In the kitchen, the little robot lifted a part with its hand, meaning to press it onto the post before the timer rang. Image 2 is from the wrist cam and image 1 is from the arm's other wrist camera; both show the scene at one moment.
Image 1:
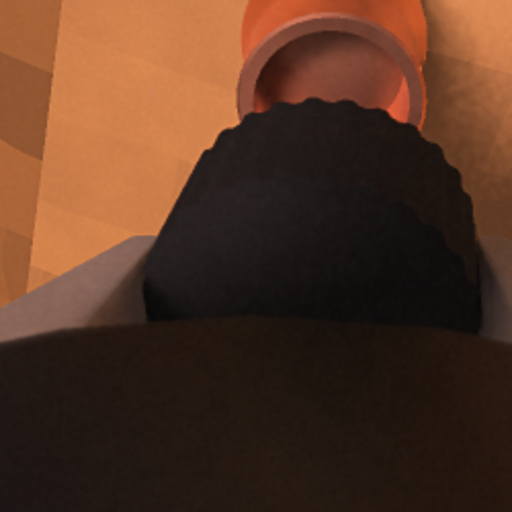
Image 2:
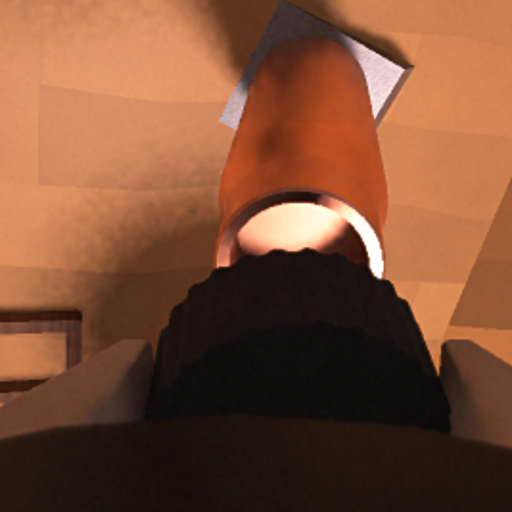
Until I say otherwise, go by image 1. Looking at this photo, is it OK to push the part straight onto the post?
Not yet. Swing the part's rear end 6° to the right, pivoting on its leading end. Move the part 2 mm toward the viewer. Then slide it straight on.
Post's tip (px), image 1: [331, 105]
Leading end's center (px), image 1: [328, 230]
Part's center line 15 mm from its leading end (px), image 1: [309, 318]
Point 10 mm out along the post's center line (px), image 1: [330, 136]
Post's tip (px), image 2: [299, 268]
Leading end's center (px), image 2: [291, 367]
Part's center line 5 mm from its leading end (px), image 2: [293, 392]
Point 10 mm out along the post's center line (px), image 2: [297, 300]
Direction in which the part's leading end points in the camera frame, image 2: [-0.10, -0.45, 0.89]
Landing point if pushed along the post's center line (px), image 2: [298, 256]
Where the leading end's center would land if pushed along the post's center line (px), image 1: [332, 118]
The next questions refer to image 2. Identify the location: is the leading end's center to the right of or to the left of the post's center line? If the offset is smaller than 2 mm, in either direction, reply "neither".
neither
